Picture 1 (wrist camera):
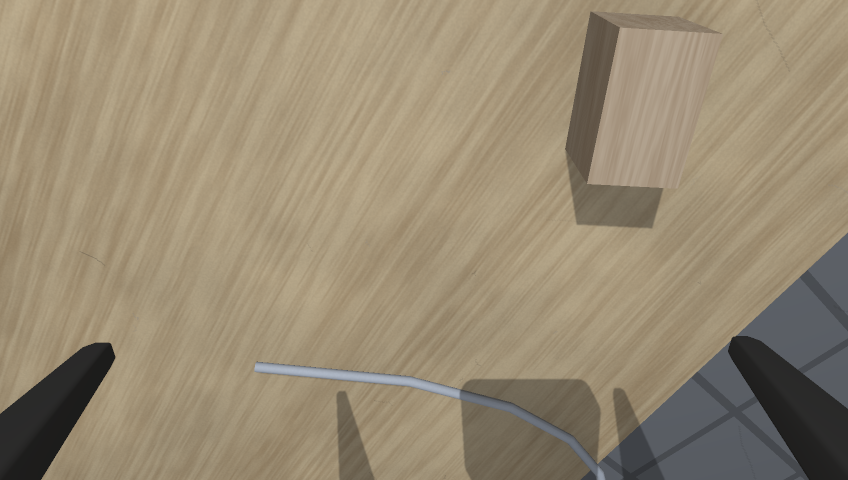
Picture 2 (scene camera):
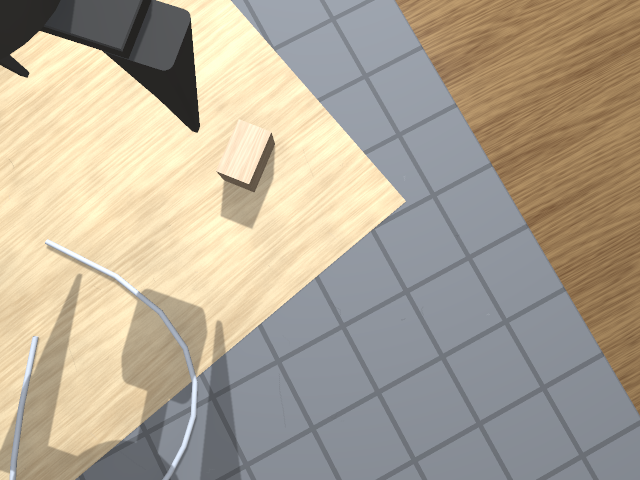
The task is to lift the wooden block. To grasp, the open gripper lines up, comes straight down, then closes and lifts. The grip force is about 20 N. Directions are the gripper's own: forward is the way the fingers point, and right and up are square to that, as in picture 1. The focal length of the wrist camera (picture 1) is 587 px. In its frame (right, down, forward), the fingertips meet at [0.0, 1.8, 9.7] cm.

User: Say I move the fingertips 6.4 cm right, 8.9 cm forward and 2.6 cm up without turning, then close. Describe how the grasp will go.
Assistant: It's held firmly, and lifts cleanly.
